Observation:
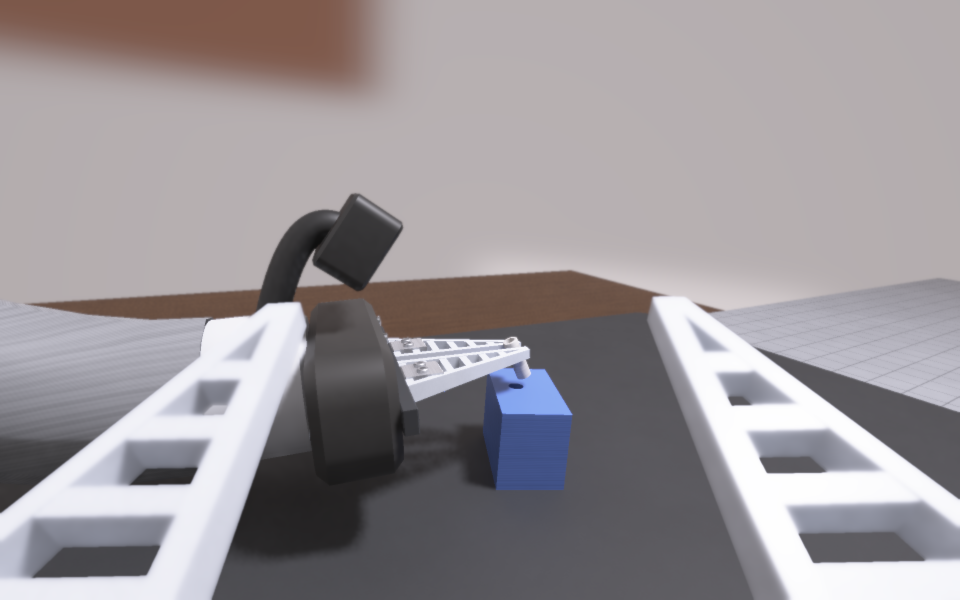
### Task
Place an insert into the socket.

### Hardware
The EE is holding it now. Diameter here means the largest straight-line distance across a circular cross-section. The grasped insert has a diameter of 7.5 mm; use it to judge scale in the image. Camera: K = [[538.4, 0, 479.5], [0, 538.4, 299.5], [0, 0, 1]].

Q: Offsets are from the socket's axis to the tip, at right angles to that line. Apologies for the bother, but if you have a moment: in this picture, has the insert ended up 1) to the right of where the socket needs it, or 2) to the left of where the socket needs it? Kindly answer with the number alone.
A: 1

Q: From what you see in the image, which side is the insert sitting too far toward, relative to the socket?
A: The right

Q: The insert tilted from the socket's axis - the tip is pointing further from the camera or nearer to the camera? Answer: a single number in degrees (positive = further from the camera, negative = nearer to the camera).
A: 9

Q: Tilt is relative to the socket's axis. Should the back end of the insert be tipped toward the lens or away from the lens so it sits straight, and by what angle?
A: Away from the lens, 9°

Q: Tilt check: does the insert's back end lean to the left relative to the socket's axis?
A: Yes

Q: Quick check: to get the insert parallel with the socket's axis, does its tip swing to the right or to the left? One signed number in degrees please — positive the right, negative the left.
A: -24

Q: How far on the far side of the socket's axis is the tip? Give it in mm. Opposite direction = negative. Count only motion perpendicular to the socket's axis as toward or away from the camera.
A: 1.6
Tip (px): (523, 375)
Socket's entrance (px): (515, 386)
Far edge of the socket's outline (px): (516, 383)
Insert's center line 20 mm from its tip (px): (510, 341)
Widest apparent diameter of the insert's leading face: 14 px
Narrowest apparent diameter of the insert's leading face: 7 px
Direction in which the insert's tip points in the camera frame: [0.36, 0.88, 0.31]
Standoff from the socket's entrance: 5.7 mm
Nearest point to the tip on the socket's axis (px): (516, 375)
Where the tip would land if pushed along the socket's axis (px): (523, 385)
